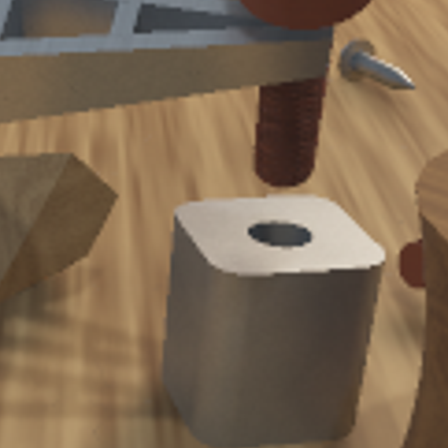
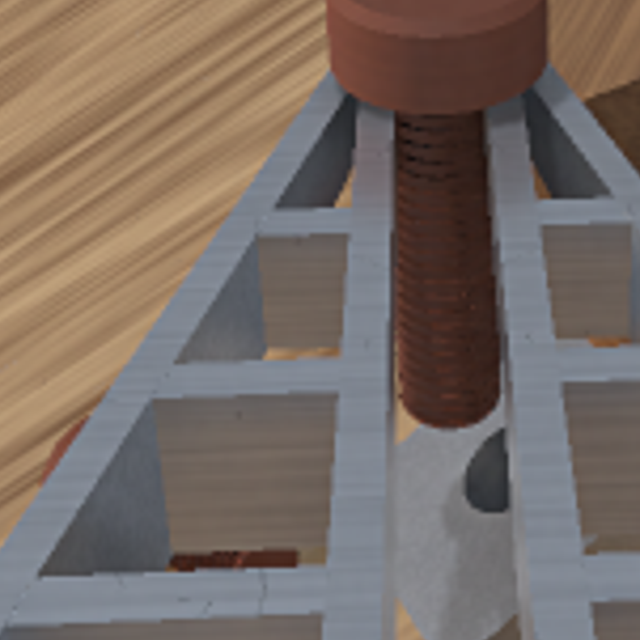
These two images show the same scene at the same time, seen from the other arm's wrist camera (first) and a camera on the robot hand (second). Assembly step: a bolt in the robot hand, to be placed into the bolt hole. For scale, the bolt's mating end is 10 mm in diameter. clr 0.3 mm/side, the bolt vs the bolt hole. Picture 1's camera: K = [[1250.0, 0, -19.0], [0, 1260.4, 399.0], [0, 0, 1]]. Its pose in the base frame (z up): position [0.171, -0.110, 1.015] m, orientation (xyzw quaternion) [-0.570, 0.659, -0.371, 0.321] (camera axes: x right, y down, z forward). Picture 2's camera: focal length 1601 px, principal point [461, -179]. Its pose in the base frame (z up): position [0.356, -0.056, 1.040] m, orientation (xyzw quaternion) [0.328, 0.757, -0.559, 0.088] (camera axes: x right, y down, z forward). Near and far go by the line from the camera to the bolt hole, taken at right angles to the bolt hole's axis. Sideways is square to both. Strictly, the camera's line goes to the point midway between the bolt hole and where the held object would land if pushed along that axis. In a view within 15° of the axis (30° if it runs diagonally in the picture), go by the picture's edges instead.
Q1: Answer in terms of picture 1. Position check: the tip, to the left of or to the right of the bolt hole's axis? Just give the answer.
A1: Left
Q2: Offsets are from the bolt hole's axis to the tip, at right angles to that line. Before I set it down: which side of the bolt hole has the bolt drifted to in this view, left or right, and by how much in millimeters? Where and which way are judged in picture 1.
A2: Left, 0.9 millimeters
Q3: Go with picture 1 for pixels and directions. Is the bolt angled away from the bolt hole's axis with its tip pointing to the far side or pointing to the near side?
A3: Far side
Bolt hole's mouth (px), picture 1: [280, 234]
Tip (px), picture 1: [283, 166]
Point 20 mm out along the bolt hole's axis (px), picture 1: [295, 115]
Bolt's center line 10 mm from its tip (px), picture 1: [288, 122]
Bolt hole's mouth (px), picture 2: [510, 465]
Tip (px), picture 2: [450, 394]
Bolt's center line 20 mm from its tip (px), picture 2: [444, 222]
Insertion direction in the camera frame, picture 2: [0.50, 0.79, 0.36]
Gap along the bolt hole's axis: 11.6 mm
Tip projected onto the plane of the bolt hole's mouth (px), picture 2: [509, 472]
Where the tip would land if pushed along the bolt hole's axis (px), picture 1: [274, 233]
